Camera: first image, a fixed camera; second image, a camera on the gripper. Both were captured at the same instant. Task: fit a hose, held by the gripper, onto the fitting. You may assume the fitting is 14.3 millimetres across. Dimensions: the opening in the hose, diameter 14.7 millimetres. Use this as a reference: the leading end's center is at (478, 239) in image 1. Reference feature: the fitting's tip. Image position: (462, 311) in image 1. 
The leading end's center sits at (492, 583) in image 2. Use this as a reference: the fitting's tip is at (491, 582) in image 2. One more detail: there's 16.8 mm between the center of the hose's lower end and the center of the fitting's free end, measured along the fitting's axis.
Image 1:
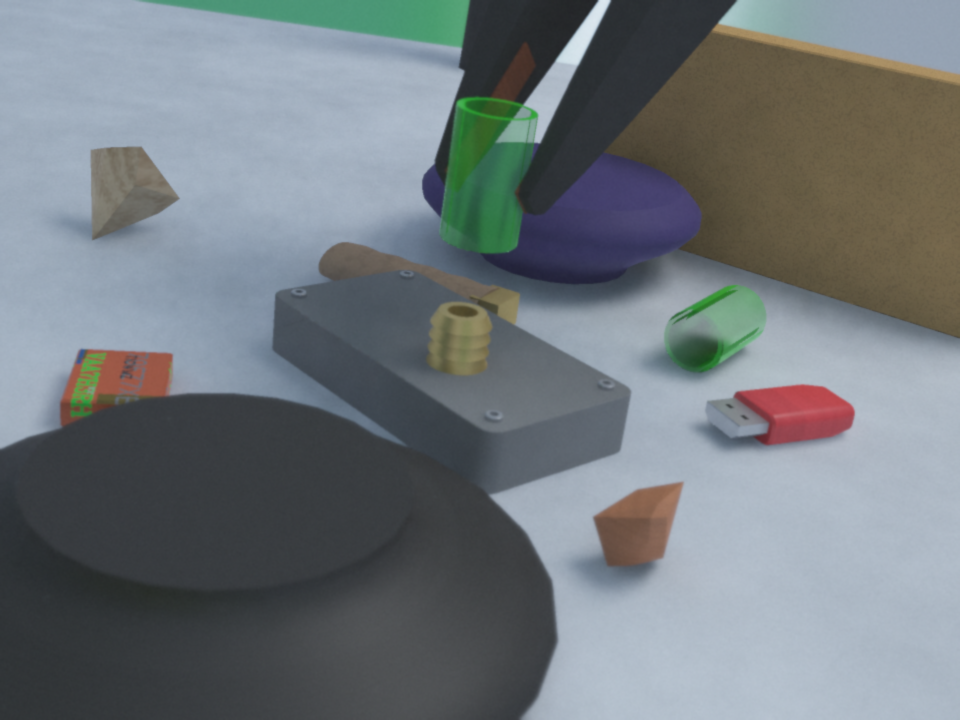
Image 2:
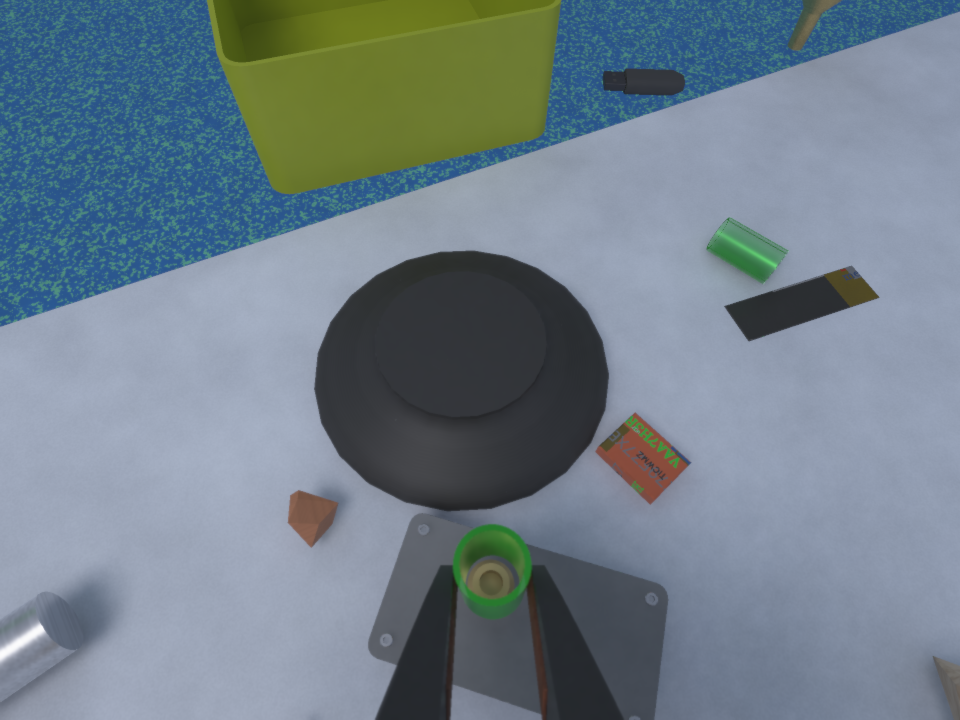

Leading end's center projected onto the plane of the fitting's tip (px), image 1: (469, 308)
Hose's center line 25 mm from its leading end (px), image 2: (492, 567)
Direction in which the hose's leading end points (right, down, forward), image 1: [-0.14, 0.90, 0.42]
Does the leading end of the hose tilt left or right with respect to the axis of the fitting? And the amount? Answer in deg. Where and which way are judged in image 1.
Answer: Left, 2°
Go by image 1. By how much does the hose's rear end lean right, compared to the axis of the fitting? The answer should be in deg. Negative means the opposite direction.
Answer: 2
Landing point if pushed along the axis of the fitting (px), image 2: (491, 592)
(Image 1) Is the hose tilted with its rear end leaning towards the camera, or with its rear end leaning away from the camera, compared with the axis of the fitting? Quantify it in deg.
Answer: Towards, 1°
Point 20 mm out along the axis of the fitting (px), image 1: (472, 228)
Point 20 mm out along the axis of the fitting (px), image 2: (493, 571)
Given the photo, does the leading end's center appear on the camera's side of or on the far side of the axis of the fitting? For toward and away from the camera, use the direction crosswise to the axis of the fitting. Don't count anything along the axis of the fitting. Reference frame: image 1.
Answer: Far side
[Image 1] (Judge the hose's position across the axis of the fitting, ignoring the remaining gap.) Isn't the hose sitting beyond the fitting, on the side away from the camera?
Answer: Yes
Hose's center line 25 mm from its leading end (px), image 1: (494, 131)
